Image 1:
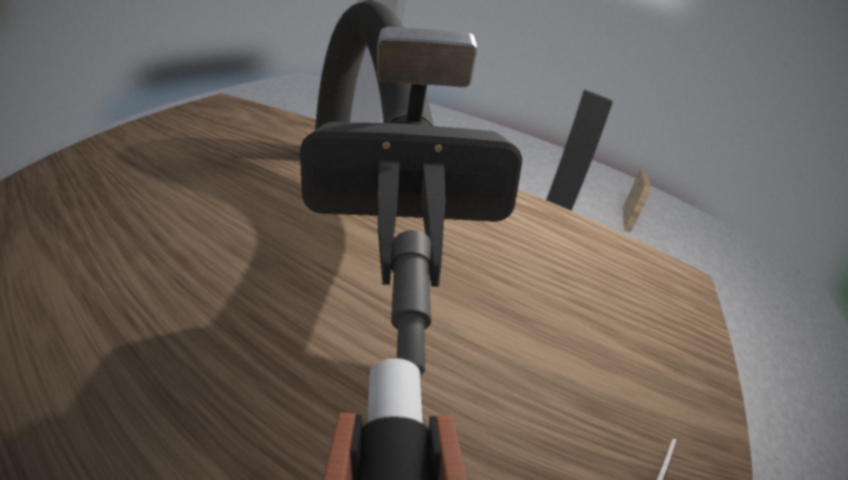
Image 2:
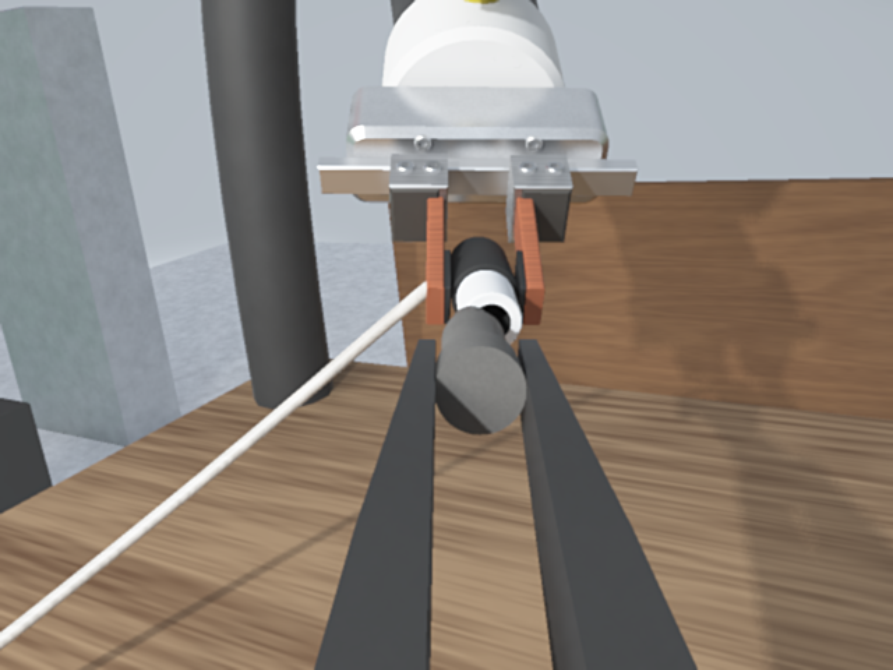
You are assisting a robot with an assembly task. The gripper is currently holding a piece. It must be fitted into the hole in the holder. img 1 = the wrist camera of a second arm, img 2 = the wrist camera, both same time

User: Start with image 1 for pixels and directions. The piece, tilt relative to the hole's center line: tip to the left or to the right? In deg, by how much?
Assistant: 2° left
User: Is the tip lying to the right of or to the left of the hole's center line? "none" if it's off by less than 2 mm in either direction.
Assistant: Right
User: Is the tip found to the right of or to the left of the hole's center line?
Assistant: Right
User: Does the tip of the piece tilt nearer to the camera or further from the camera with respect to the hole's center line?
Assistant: Further
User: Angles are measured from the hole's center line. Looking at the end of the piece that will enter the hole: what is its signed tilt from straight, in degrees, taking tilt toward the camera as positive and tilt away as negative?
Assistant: -8°
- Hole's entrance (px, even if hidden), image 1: [394, 372]
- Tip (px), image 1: [410, 370]
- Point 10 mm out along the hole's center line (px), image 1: [394, 347]
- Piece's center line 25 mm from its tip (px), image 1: [411, 306]
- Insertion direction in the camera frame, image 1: [0.05, 0.56, -0.83]
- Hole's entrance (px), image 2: [491, 322]
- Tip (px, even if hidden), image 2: [470, 323]
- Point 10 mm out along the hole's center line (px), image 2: [494, 337]
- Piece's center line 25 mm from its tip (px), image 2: [474, 348]
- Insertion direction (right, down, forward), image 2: [-0.03, -0.35, 0.94]
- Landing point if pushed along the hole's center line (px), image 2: [470, 322]
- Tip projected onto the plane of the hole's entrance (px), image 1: [411, 372]
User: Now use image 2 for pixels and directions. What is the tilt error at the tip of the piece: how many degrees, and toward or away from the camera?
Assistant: 8° away from the camera
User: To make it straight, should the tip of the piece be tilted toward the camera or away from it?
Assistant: The tip should be tilted 8° toward the camera.
